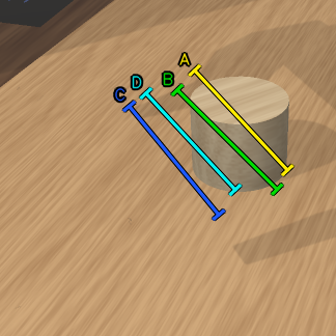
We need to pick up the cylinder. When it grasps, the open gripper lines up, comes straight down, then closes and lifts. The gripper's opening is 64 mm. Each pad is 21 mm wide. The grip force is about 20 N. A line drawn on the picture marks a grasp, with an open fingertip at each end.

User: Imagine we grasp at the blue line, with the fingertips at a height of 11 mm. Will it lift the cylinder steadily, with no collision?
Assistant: No
